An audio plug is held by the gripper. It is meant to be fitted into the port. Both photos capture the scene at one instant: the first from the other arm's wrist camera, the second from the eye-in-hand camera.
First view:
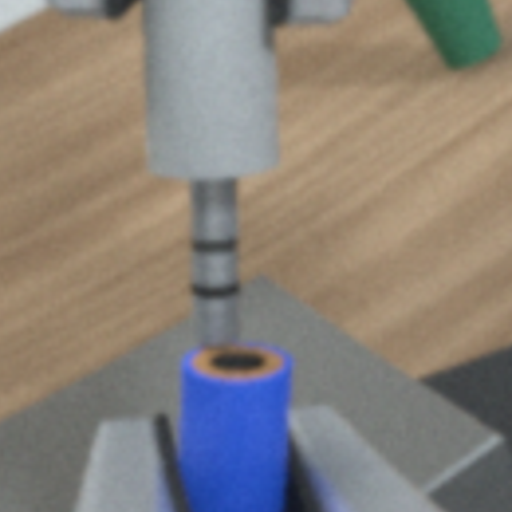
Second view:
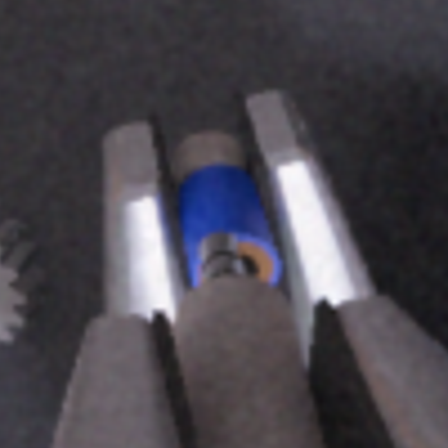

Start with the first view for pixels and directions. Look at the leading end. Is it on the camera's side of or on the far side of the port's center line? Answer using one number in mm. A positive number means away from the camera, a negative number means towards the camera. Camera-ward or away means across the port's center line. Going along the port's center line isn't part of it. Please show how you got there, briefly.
The first view: leading end at (216, 344), port at (237, 362)
The second view: leading end at (218, 245), port at (235, 272)
Let g be the gap along the axis, d the offset away from the first view's camera, and s the offset to the right in the first view
s ≈ -1.6 mm
In the first view it looks 1.4 mm out along the axis: 0.92 g + 0.38 d = 1.4
In the second view it looks -2.8 mm out along the axis: 0.53 g - 0.83 d + 0.19 s = -2.8
Solving: g = 0.2 mm, d = 3.1 mm
Final answer: 3.1

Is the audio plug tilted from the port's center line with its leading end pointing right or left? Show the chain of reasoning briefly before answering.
Leading end at (216, 344)
20 mm back along its center line: (210, 84)
If it were straight, that would be at (222, 85)
The difference has a component of 11.6 px left
At about 13.88 px/mm, that's 11.6 / 13.88 = 0.8 mm
Its rear end leans asin(0.8 / 20) = 2° that way, so its leading end points right
Final answer: right
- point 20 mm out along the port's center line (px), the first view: (245, 95)
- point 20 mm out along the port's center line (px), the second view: (268, 397)
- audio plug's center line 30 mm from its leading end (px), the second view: (249, 439)
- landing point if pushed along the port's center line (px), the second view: (218, 244)
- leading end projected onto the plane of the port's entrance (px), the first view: (215, 346)
